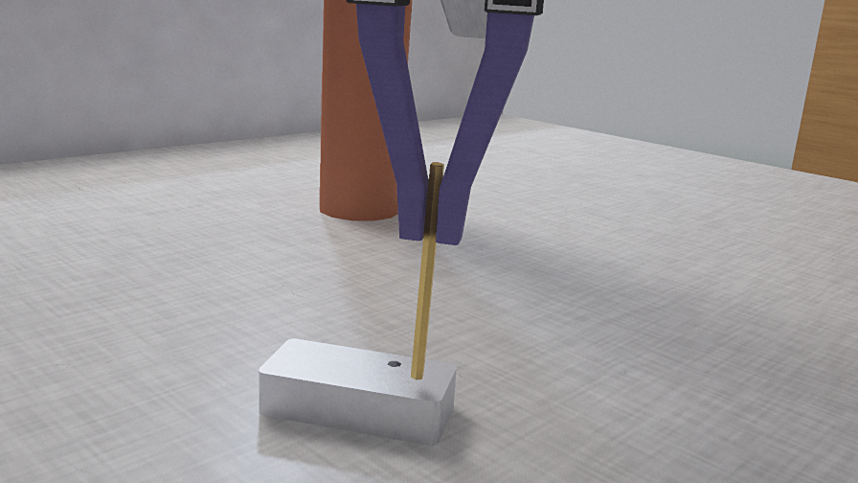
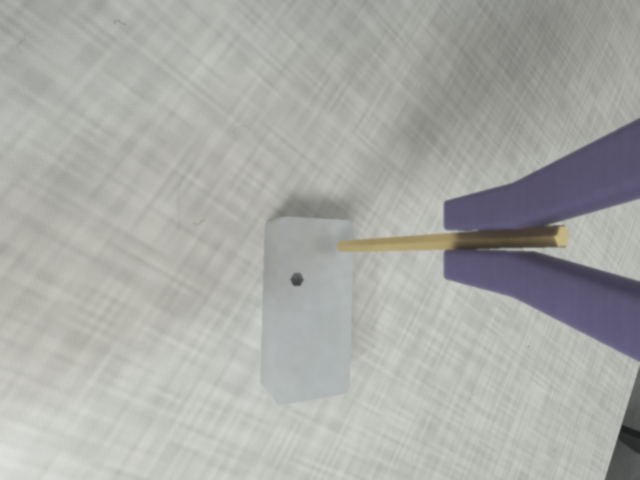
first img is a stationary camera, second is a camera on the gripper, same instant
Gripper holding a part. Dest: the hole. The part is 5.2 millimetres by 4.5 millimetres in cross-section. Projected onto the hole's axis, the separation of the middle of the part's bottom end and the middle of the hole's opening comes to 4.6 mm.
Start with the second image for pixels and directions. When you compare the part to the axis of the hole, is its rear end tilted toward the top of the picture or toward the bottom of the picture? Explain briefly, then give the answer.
Tip at (341, 246)
50 mm back along its center line: (435, 242)
If it were straight, that would be at (428, 249)
The difference has a component of 8.5 px toward the top of the picture
At about 3.52 px/mm, that's 8.5 / 3.52 = 2.4 mm
Its rear end leans asin(2.4 / 50) = 3° that way, so its tip points toward the bottom of the picture
Answer: up

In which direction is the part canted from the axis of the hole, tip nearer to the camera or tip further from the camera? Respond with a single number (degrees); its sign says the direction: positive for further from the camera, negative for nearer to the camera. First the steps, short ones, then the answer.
If it were straight, the part would be seen about 29° from end-on
It's seen about 32° from end-on
Its rear end leans 32 - 29 = 3° further from the camera, so its tip points nearer to the camera
Answer: -3

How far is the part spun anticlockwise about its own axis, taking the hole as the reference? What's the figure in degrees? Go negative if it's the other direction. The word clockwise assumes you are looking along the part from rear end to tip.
2

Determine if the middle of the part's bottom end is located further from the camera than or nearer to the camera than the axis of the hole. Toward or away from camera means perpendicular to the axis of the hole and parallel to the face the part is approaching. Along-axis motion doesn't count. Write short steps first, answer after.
The second image: tip at (341, 246), hole at (297, 279)
The first image: tip at (417, 377), hole at (394, 363)
Let g be the gap along the axis, d the offset away from the second image's camera, and s the offset downward in the second image
s ≈ -15.3 mm
In the second image it looks 14.0 mm out along the axis: 0.39 g + 0.91 d + 0.12 s = 14.0
In the first image it looks -4.6 mm out along the axis: 0.9 g - 0.41 d + 0.16 s = -4.6
Solving: g = 4.6 mm, d = 15.4 mm
Answer: further

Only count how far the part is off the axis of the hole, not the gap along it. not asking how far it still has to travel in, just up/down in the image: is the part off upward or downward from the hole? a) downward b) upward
b
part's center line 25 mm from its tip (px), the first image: (422, 318)
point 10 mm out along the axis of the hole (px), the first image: (395, 341)
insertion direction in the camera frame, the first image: [-0.06, 0.95, 0.30]
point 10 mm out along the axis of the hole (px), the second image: (307, 282)
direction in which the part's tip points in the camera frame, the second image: [-0.48, 0.04, 0.88]
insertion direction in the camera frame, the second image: [-0.43, 0.00, 0.90]
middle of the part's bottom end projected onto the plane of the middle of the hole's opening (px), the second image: (336, 246)
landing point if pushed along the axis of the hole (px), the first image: (416, 388)
